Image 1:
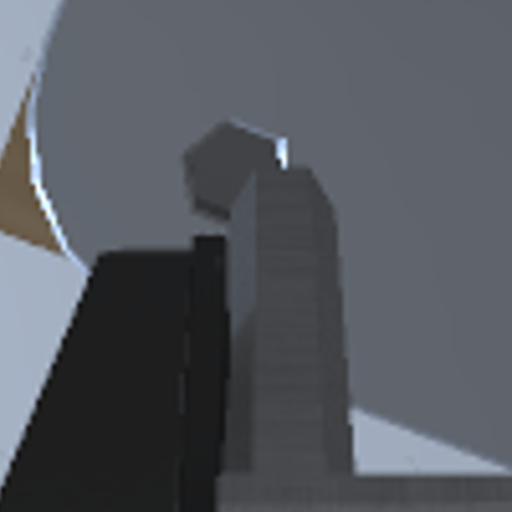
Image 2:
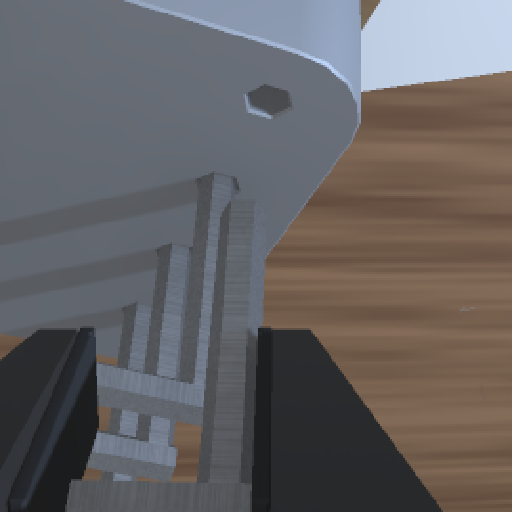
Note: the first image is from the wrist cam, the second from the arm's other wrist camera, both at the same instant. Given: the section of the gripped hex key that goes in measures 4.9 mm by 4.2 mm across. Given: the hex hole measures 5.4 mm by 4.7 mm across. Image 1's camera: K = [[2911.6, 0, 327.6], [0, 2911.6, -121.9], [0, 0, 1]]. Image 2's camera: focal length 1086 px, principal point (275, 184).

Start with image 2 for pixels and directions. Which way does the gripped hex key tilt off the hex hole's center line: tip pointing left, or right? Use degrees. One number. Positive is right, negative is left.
-1

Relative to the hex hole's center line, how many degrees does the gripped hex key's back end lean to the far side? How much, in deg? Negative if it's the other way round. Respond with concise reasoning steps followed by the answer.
If it were straight, the gripped hex key would be seen about 55° from end-on
It's seen about 43° from end-on
Its back end leans 55 - 43 = 12° to the near side, so its tip points to the far side
So: -12

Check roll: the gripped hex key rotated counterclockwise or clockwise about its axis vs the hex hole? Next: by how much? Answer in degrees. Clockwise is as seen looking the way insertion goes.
Counterclockwise, 22°

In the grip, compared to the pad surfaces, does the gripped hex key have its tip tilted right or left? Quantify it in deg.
Right, 1°
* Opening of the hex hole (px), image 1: (236, 175)
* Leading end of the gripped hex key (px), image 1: (282, 208)
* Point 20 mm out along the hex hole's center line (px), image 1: (242, 220)
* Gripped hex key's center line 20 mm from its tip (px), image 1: (286, 374)
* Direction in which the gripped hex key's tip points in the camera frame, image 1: [-0.02, -0.21, 0.98]
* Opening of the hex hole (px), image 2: (268, 102)
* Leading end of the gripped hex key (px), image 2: (243, 213)
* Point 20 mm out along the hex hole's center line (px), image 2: (259, 250)
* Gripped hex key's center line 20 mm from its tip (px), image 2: (234, 361)
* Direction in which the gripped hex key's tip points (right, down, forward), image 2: [0.02, -0.66, 0.75]
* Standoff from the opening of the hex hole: 15.4 mm
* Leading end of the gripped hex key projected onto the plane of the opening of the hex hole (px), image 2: (251, 101)
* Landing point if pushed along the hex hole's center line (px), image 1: (273, 175)
